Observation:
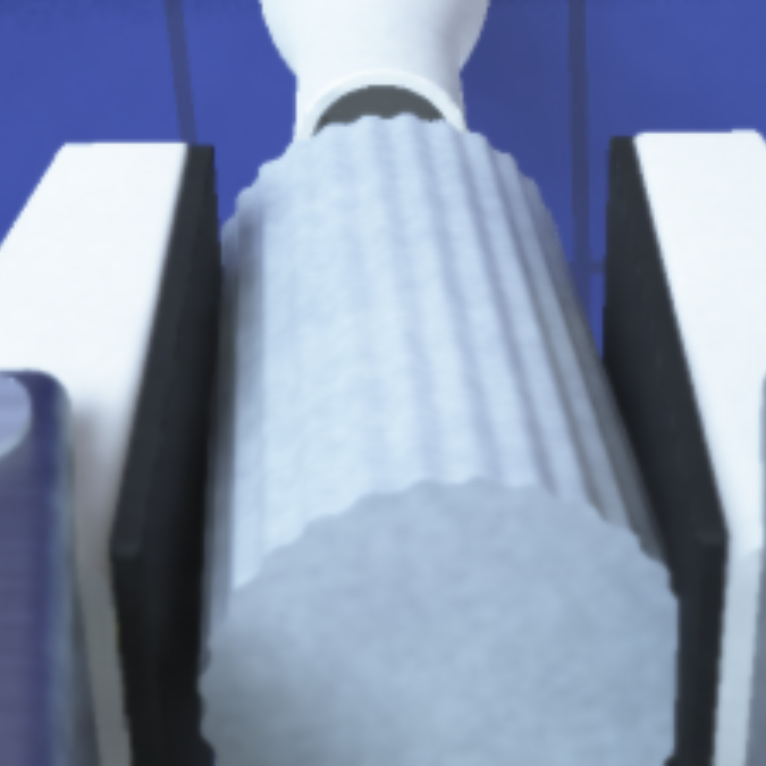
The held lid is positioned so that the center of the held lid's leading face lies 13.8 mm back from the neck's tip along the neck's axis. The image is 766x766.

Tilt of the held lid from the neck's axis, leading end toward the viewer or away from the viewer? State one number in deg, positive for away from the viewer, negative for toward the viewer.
4
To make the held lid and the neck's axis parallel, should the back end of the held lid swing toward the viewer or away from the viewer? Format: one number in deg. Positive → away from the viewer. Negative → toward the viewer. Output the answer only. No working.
4
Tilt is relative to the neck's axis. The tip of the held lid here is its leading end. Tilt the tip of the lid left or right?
Right
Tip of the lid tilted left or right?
Left
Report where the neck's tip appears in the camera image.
(381, 148)
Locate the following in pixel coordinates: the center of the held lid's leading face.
(388, 272)
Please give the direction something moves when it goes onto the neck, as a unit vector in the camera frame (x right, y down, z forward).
[-0.03, -0.37, 0.93]
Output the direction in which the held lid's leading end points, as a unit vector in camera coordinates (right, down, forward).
[-0.08, -0.30, 0.95]
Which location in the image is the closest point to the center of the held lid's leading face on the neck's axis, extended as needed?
(387, 277)
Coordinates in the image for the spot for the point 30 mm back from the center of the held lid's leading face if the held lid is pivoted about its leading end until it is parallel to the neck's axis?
(408, 722)
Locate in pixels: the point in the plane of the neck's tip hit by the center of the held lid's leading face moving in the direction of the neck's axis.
(383, 144)
